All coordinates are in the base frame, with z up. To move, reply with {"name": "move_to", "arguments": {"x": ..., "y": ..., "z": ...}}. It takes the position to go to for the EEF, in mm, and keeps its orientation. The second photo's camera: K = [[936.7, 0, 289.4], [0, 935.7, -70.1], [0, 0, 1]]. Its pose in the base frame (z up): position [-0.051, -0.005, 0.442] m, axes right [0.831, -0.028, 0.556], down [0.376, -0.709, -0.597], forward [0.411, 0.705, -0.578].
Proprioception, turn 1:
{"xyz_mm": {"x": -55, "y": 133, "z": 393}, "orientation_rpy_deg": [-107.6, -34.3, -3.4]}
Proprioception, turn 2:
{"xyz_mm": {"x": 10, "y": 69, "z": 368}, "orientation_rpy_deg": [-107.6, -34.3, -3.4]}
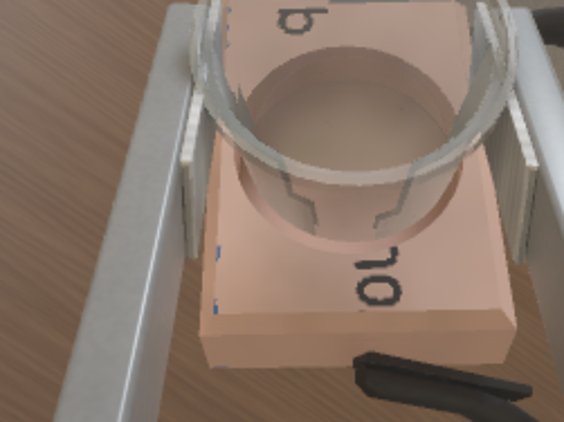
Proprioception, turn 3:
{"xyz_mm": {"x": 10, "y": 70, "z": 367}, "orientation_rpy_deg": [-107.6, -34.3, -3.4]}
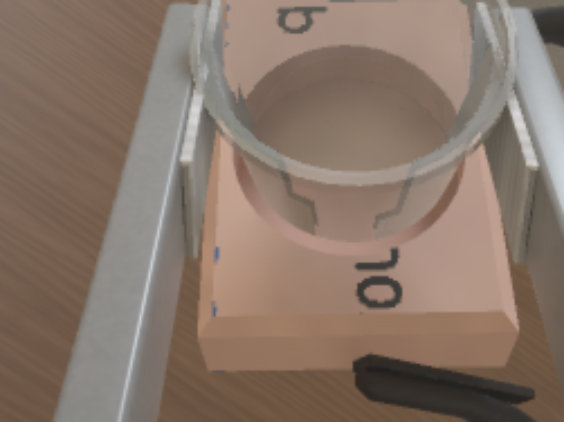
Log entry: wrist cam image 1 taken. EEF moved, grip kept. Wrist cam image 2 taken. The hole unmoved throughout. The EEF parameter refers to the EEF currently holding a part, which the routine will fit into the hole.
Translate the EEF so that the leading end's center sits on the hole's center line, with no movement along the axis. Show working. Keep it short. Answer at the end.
Now at {"x": 10, "y": 70, "z": 367}
Move by {"x": 0, "y": 6, "z": 0}
x: 10 + 0 = 10
y: 70 + 6 = 76
z: 367 + 0 = 367
=> {"name": "move_to", "arguments": {"x": 10, "y": 76, "z": 367}}
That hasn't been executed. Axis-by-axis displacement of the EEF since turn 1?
{"x": 65, "y": -63, "z": -26}
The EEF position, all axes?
{"x": 10, "y": 70, "z": 367}
